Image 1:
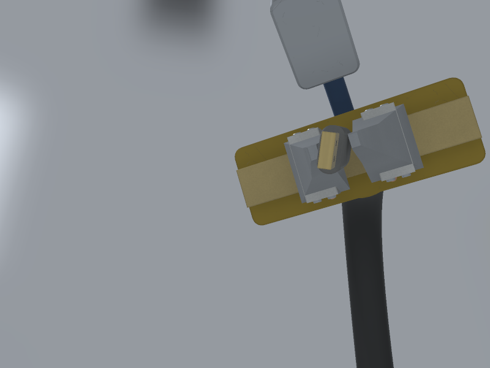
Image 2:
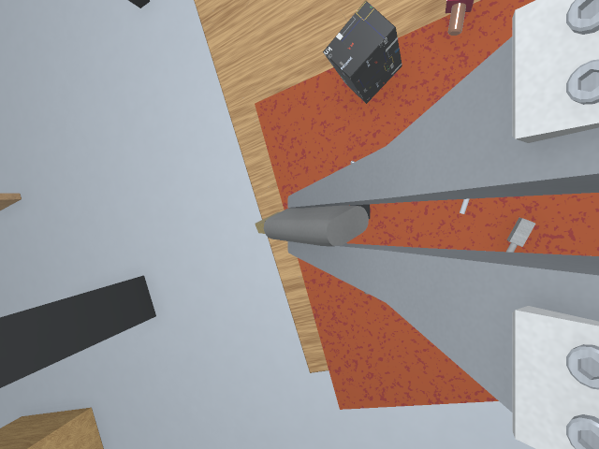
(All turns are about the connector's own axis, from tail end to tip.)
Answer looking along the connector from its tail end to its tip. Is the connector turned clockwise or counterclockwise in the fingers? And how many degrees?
counterclockwise, 24.9°

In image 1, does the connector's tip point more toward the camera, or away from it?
toward

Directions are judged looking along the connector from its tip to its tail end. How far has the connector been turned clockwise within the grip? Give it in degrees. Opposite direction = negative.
+24.9

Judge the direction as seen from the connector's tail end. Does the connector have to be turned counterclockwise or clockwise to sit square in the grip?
clockwise
